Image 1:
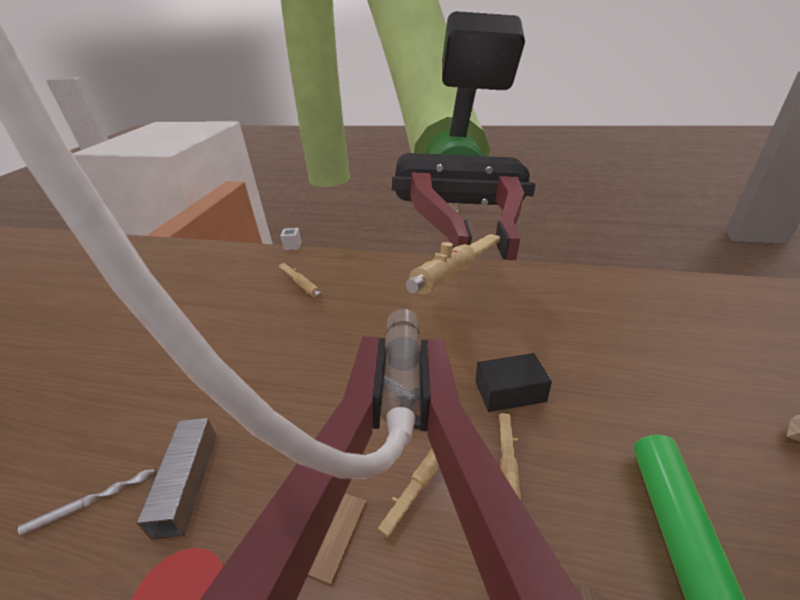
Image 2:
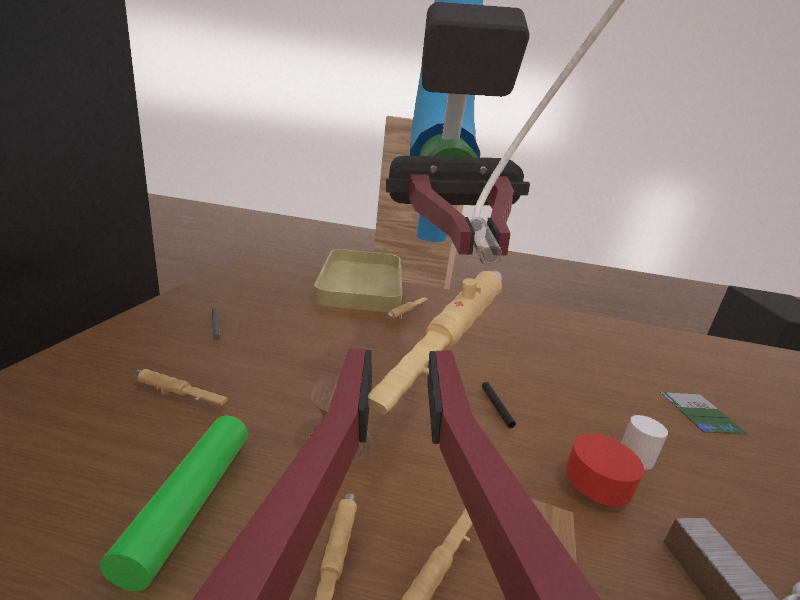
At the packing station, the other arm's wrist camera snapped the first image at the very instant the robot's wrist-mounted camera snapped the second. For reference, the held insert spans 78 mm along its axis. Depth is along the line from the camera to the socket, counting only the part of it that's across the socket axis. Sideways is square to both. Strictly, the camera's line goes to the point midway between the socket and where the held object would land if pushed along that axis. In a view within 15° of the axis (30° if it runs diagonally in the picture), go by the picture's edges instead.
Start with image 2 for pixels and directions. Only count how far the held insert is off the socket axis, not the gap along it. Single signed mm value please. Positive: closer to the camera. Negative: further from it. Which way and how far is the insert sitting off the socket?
2.0
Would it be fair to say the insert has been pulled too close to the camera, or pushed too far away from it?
pulled
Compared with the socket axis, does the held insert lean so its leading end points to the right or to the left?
Right
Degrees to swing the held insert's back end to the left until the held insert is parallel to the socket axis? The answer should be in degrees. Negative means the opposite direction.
-31
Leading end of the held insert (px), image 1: (411, 286)
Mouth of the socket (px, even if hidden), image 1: (403, 321)
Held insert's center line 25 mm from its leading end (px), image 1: (444, 267)
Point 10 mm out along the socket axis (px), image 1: (403, 305)
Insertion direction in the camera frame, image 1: [-0.02, 0.51, -0.86]
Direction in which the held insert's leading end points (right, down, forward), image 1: [-0.56, 0.34, -0.76]
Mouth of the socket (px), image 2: (491, 255)
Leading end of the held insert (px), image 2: (495, 276)
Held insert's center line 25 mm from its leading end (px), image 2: (466, 307)
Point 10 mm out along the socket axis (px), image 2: (495, 265)
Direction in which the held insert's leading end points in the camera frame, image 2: [0.55, -0.46, 0.70]
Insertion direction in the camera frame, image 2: [0.00, -0.48, 0.88]
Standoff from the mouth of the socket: 22.2 mm
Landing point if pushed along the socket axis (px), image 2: (484, 254)
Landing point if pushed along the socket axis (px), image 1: (412, 320)
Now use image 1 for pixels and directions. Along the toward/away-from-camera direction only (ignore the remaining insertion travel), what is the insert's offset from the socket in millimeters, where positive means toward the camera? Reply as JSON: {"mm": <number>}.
{"mm": 0.6}
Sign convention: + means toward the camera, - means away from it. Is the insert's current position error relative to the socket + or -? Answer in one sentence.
The error is +.
